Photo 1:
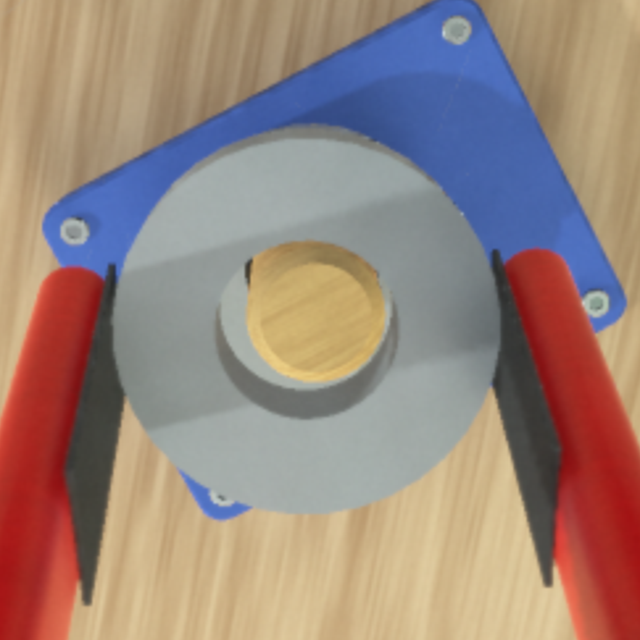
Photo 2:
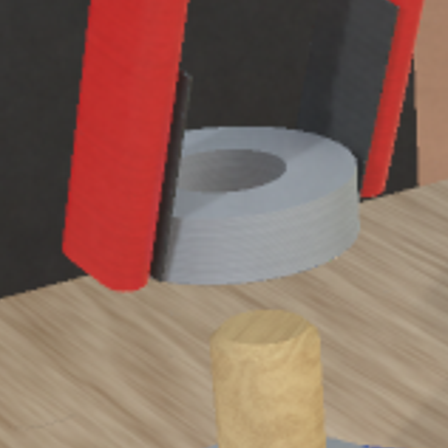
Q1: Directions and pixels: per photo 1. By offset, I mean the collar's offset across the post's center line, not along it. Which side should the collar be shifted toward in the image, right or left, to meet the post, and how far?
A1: Right, 2 mm
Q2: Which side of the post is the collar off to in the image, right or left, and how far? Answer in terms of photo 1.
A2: Left, 2 mm
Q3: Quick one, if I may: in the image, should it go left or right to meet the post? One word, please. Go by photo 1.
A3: right
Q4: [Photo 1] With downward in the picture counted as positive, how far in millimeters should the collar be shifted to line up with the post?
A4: +6 mm
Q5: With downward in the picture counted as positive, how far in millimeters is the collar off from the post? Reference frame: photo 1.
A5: -6 mm
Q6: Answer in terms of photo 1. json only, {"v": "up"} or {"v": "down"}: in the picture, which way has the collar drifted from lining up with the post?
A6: {"v": "up"}
